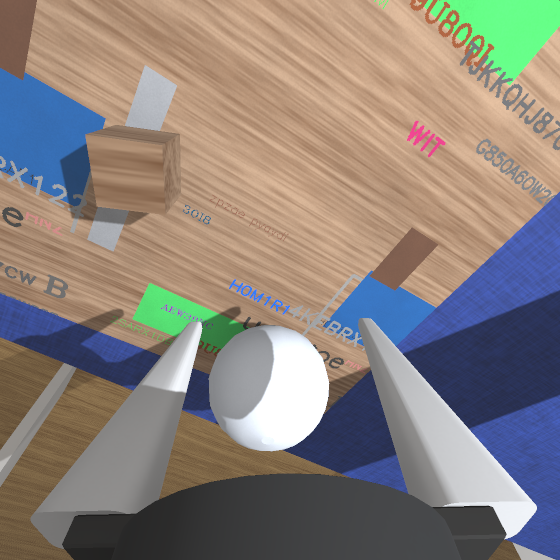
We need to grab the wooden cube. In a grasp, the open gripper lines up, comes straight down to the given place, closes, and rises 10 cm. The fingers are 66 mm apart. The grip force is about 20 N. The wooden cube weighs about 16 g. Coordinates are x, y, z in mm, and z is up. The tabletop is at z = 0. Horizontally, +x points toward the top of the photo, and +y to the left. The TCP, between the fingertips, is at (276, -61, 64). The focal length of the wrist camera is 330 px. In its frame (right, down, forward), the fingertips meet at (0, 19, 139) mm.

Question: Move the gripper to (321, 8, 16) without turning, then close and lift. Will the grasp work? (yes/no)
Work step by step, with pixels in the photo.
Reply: Open fingertips: (61, 188) and (202, 185)
Their height above the table: 16 mm
Way in: clear.
The fingers overlap it by 14 mm from their tips.
Width at the pads: 30 mm
Once gripped, the pads press on it about 10° from head-on.
Weight: about 16 g
Center of mass: (140, 168), 8 mm horizontally from the middle of where it's gripped
The pads can hold that.
Answer: yes

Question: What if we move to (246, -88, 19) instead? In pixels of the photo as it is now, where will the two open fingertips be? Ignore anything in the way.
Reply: (270, 316) and (382, 314)

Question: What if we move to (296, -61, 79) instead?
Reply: (186, 311) and (374, 307)

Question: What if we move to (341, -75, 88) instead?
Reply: (206, 189) and (466, 184)

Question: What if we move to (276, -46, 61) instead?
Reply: (168, 322) and (322, 319)
